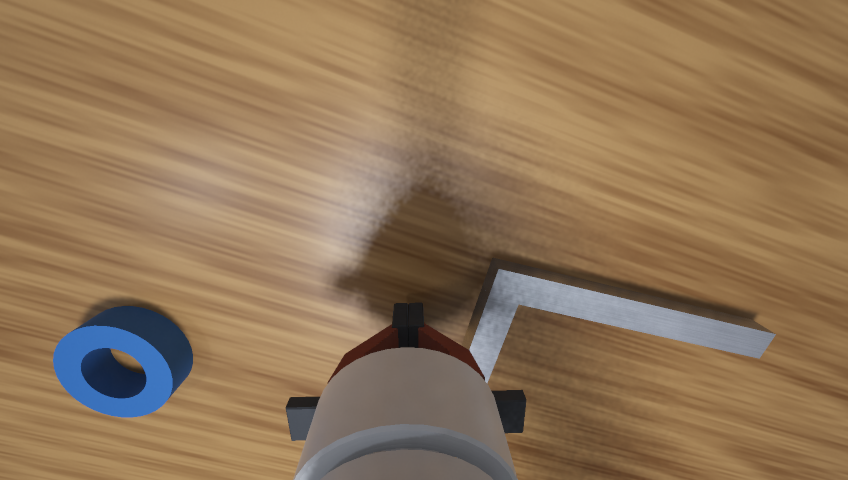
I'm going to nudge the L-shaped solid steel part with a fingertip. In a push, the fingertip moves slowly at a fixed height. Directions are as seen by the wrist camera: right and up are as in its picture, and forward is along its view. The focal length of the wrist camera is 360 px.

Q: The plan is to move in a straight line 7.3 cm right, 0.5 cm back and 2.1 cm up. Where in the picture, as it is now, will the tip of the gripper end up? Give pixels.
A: [548, 286]

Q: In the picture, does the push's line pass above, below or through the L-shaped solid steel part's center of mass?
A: Above it

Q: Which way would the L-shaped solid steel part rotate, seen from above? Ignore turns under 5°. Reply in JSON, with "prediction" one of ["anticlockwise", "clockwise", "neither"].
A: {"prediction": "clockwise"}

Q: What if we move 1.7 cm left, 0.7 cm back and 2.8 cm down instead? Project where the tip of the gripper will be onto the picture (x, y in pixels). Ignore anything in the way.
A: [375, 381]
